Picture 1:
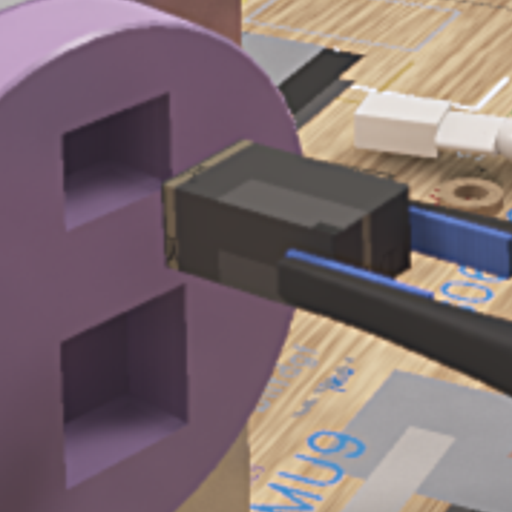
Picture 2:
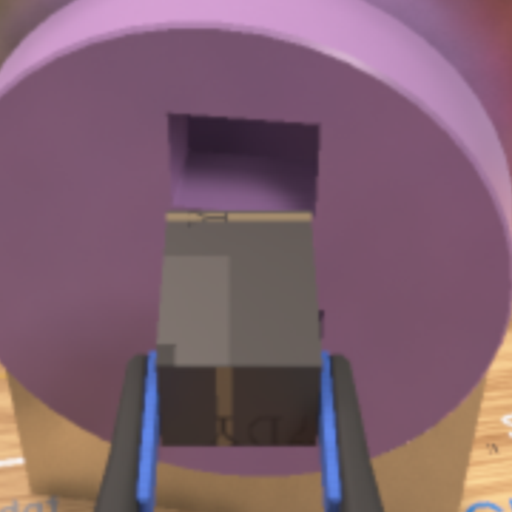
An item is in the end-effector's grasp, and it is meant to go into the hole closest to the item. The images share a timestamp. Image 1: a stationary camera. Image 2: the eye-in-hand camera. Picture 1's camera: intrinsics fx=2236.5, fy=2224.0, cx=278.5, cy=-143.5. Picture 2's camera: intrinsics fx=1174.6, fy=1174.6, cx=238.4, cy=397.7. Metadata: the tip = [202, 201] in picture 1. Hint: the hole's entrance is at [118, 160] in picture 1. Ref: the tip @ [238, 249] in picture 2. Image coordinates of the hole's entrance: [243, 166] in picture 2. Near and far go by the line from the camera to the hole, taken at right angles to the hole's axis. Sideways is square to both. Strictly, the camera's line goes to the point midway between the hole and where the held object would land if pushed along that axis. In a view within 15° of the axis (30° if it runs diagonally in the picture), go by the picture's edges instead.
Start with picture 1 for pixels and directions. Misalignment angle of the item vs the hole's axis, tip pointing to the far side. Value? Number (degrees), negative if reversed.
-5.5
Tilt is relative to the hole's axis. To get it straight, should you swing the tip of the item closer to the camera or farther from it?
farther
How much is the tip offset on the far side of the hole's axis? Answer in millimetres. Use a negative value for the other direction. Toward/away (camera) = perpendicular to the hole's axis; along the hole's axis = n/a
+3
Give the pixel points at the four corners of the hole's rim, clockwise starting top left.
[61, 134], [169, 91], [172, 185], [65, 231]
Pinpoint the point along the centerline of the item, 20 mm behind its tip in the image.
[305, 231]
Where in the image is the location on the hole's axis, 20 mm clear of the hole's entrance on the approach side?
[203, 198]
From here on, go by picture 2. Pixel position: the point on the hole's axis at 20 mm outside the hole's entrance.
[223, 247]
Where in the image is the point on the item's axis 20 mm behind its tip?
[238, 341]
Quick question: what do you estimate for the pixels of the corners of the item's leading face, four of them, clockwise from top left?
[167, 209], [310, 209], [306, 288], [171, 288]
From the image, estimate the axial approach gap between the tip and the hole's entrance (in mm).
18
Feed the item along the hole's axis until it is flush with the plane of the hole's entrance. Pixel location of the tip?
[255, 178]
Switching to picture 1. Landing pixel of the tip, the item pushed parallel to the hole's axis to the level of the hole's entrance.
[127, 167]
